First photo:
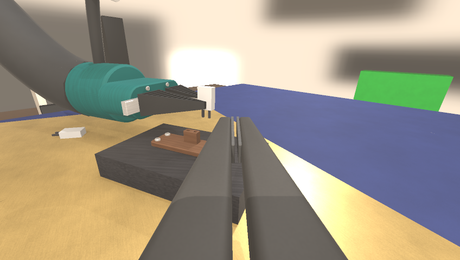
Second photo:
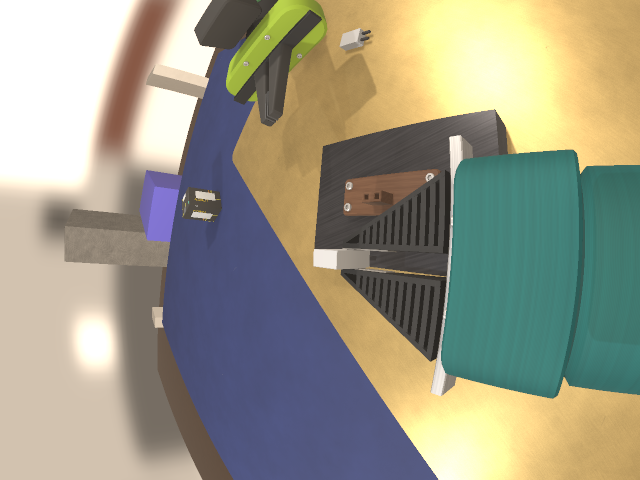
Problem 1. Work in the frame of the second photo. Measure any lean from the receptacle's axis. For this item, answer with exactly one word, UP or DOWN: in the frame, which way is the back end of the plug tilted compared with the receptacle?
DOWN
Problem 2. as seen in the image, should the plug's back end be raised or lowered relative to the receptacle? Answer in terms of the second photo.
it should be raised.
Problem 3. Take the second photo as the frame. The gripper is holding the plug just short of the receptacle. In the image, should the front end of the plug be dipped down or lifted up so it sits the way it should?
down
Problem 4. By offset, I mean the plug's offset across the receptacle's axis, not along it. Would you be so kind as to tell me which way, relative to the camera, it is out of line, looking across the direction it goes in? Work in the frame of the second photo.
Toward the camera
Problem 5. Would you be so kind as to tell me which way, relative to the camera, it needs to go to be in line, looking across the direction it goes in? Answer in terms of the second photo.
Away from the camera
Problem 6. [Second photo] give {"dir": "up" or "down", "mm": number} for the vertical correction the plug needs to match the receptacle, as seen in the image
{"dir": "up", "mm": 35.4}
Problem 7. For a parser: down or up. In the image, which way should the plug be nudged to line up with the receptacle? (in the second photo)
up
